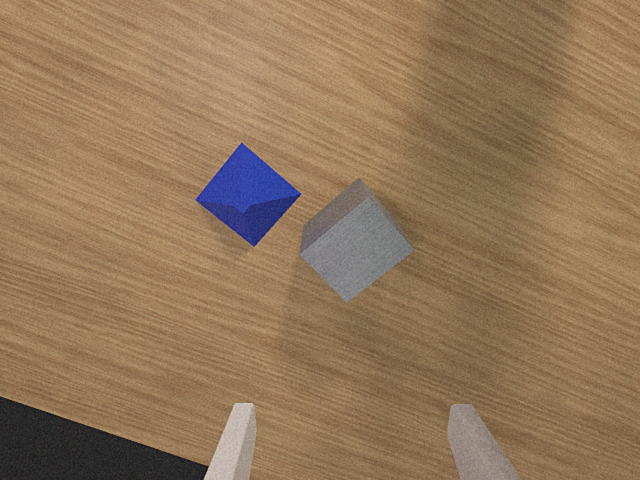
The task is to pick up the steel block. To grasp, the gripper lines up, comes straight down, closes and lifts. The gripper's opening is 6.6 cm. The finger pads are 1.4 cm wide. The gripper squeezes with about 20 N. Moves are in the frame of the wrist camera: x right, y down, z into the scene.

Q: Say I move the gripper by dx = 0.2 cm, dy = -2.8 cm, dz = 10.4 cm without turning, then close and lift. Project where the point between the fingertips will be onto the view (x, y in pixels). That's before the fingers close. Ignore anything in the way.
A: (342, 294)

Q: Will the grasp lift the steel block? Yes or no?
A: No
